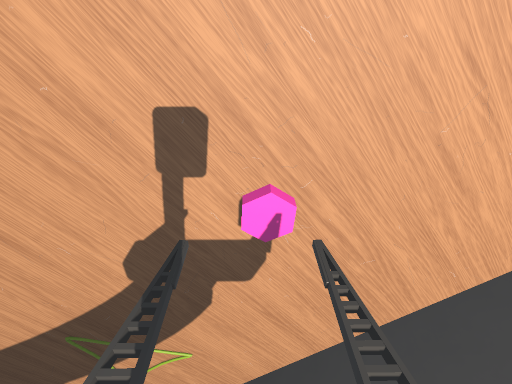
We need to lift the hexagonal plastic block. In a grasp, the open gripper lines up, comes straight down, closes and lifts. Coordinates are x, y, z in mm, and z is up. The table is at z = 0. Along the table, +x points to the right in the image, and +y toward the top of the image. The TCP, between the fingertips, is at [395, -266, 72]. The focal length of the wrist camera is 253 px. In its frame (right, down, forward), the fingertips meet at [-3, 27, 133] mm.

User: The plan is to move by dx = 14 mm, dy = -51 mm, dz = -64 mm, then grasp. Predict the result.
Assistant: It slips out as the fingers close.

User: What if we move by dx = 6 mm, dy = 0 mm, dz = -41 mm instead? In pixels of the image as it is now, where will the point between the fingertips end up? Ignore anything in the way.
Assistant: [260, 200]
